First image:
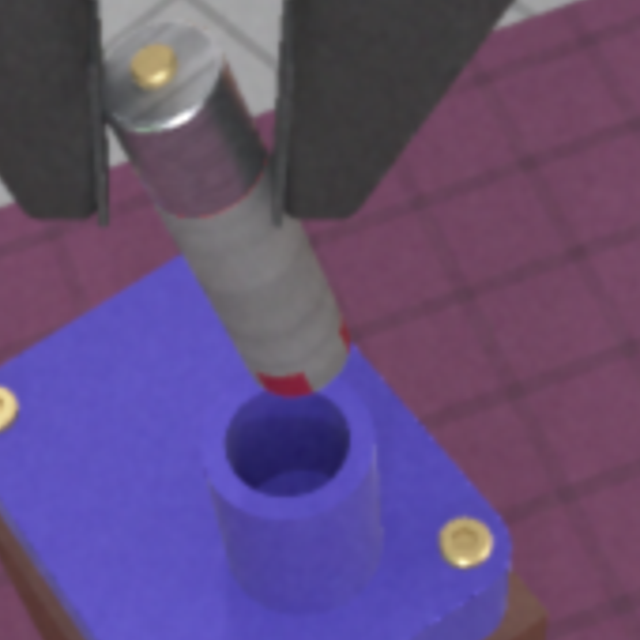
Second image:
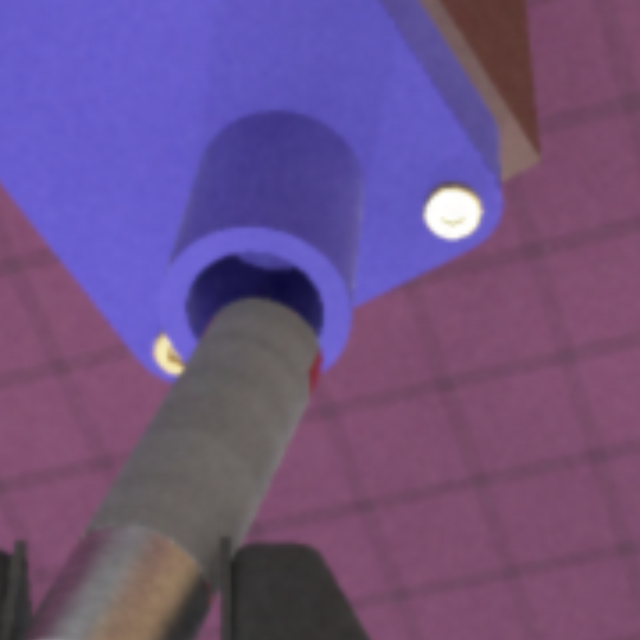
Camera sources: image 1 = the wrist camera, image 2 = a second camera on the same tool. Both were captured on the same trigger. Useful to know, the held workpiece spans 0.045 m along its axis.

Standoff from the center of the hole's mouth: 11.9 mm
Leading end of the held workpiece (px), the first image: (299, 351)
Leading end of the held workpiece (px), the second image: (264, 350)
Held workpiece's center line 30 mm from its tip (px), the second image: (146, 571)
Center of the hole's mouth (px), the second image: (254, 312)

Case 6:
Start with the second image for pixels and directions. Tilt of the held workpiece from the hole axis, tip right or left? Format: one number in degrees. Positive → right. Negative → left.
+10

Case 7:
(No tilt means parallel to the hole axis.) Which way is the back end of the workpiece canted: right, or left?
It's canted left.
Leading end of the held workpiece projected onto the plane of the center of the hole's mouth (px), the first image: (307, 409)
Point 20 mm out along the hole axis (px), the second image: (229, 437)
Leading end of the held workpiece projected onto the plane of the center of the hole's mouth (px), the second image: (277, 280)
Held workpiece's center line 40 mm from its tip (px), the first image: (172, 103)

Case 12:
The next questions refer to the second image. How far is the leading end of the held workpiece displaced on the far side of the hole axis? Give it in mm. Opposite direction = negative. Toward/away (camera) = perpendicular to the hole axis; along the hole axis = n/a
-3.8
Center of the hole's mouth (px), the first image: (287, 441)

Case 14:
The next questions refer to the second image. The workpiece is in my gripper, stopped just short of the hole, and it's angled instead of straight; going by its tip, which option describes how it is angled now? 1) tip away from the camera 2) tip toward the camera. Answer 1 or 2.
2

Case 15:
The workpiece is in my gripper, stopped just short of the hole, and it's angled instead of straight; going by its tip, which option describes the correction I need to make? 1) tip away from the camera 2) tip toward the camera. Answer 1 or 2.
1

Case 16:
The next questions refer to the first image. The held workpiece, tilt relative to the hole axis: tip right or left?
Right

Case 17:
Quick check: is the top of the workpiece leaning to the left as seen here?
Yes.
